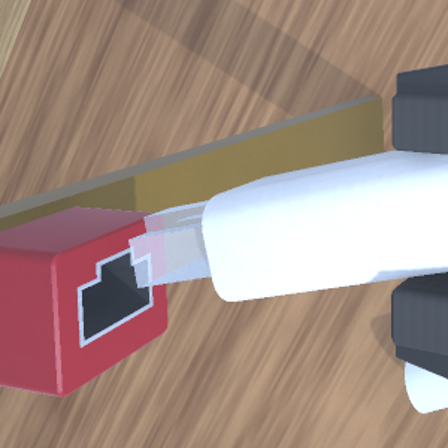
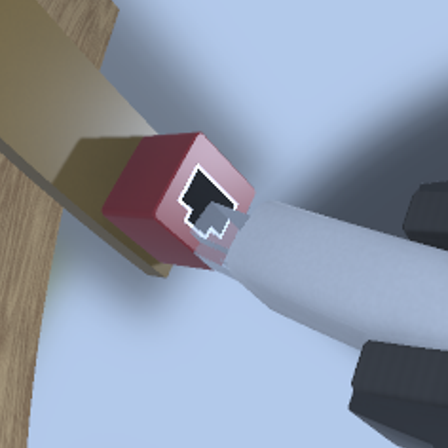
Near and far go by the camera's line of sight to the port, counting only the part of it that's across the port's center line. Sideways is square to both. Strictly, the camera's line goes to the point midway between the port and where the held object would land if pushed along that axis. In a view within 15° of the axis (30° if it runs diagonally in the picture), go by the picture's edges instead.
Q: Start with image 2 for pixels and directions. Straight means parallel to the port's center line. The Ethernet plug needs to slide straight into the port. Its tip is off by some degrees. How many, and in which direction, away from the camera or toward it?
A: 6 degrees, away from the camera.

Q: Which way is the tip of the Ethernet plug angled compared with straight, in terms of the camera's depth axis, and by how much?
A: Away from the camera, 6°

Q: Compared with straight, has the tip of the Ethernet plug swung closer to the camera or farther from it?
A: farther

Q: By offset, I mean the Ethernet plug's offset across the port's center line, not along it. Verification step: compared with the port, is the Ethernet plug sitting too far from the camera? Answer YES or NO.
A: NO

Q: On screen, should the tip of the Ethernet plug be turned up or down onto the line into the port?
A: down

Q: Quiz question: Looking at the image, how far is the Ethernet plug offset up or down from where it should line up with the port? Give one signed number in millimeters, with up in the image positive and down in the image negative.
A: -5.8 mm

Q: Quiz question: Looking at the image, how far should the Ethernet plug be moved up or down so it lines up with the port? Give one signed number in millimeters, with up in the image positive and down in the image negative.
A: +5.8 mm

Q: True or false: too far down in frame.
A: True
